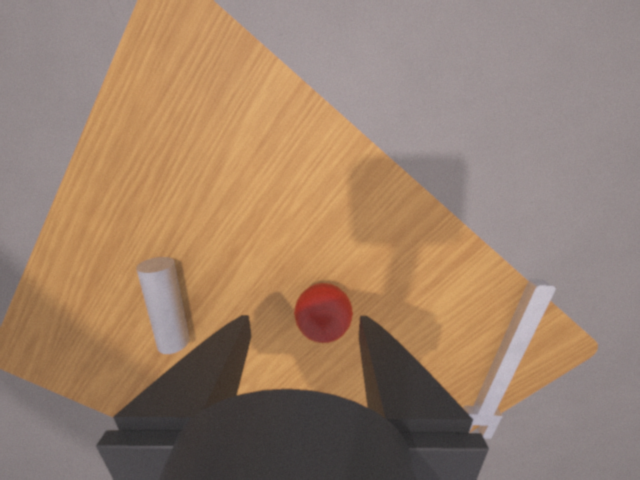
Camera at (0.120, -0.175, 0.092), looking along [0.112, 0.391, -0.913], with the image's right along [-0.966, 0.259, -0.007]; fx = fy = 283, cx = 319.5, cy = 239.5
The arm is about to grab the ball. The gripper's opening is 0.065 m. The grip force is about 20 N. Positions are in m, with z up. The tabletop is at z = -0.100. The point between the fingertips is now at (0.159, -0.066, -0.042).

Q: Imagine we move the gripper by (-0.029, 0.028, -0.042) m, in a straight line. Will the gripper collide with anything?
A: Yes
